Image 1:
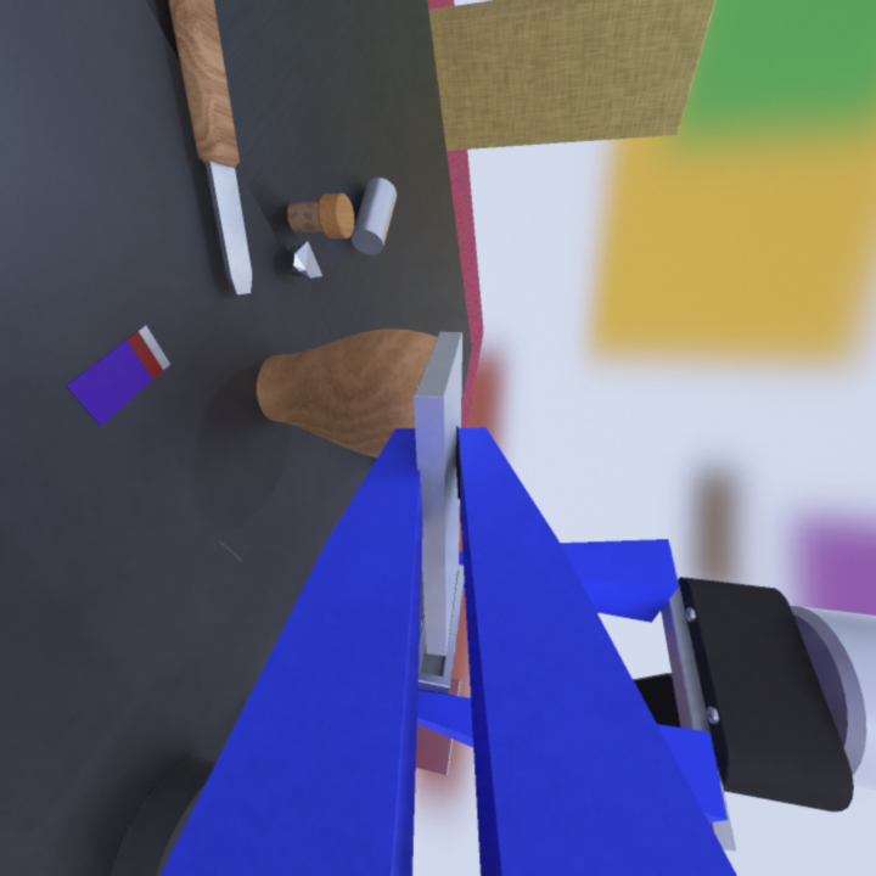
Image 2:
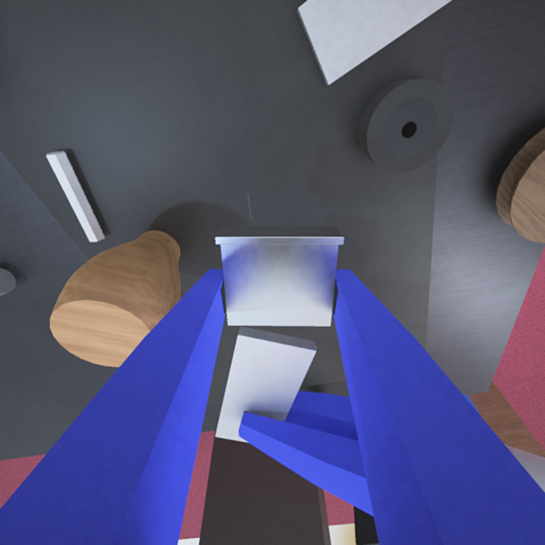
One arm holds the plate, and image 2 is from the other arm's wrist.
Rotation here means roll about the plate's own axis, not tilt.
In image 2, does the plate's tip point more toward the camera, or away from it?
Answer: Toward
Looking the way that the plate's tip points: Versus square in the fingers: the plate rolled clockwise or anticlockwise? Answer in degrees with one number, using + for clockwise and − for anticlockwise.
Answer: 8
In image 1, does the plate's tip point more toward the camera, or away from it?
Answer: Away
